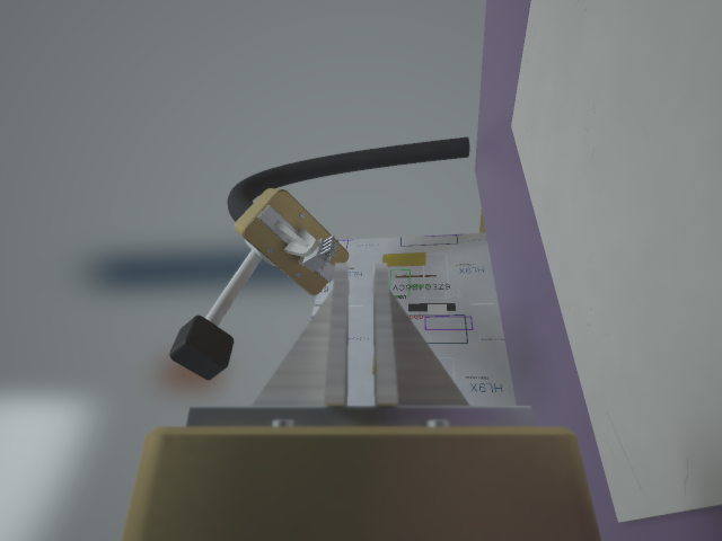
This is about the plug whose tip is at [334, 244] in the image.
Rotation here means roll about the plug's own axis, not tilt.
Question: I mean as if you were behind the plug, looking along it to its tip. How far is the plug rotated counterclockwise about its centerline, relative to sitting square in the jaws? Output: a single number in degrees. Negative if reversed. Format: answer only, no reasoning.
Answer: 0

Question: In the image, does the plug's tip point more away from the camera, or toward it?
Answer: Toward
